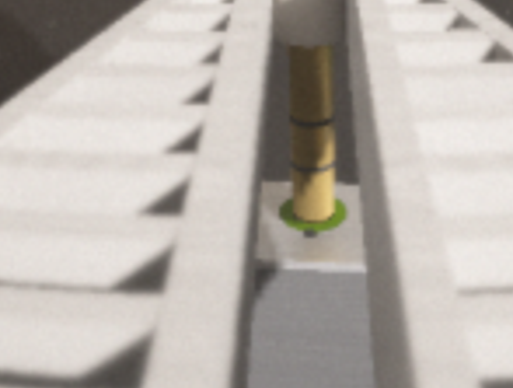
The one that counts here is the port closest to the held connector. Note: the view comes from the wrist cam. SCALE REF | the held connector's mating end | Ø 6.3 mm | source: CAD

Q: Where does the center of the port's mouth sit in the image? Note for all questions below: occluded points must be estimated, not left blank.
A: (313, 212)
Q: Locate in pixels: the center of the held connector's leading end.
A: (313, 215)
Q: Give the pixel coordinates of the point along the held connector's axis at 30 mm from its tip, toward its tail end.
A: (310, 33)
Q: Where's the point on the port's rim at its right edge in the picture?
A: (334, 212)
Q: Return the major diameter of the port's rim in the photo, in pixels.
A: 42 px
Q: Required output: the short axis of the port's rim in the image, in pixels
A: 23 px
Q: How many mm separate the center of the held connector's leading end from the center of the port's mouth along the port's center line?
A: 2.7 mm
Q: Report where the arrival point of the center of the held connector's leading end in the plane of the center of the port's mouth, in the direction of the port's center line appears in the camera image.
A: (313, 229)
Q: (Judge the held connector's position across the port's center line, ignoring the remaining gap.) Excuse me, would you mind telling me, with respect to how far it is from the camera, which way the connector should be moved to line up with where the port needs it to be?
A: Farther from the camera
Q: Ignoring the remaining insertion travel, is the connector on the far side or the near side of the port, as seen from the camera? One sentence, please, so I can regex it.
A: It is on the near side.
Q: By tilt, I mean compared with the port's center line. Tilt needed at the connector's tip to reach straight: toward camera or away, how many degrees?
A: Away, 5.5°
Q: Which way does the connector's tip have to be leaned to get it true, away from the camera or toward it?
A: Away
